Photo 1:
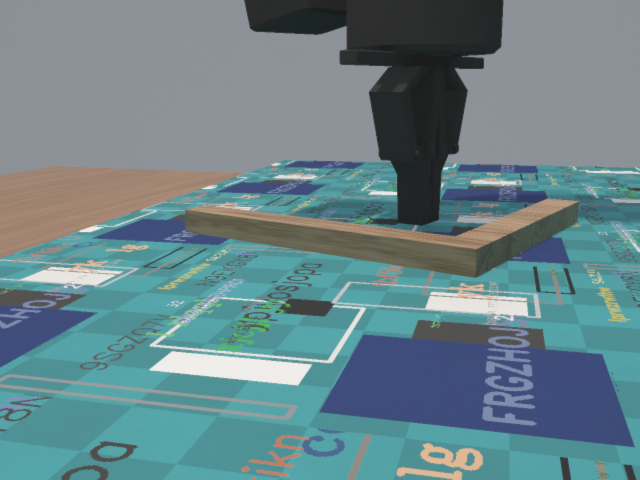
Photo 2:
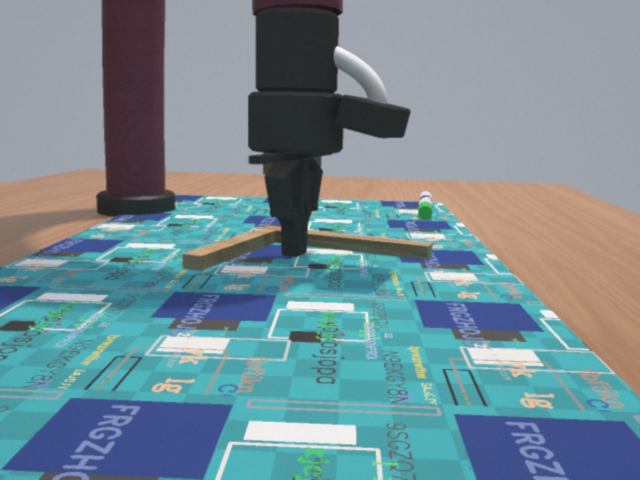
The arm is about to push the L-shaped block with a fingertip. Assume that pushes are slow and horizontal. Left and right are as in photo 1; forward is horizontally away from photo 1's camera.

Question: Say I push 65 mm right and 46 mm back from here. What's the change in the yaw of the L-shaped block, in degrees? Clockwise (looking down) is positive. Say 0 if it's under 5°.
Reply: 10
